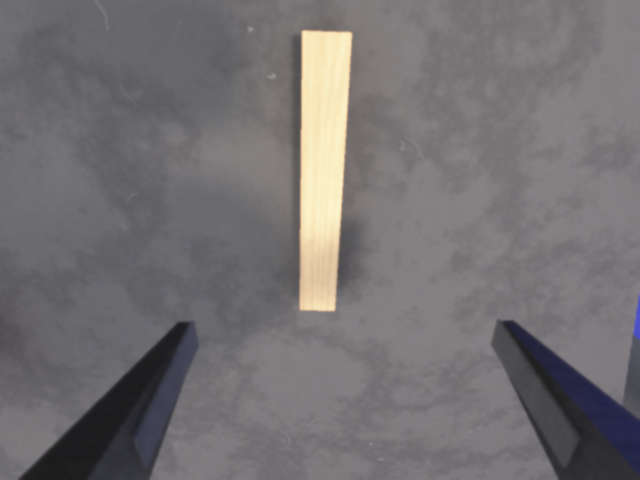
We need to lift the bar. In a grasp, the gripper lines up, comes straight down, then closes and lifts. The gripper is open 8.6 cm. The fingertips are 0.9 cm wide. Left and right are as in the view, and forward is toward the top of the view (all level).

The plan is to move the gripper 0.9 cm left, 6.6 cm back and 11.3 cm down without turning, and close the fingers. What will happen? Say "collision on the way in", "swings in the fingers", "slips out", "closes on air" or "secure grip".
secure grip

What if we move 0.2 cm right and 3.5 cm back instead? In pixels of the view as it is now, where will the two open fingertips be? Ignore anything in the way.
[219, 416] and [477, 415]

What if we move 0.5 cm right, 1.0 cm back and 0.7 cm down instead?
[223, 343] and [492, 342]

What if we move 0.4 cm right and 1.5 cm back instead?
[217, 372] and [496, 371]

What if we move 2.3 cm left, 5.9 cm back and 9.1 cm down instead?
[219, 309] and [366, 308]
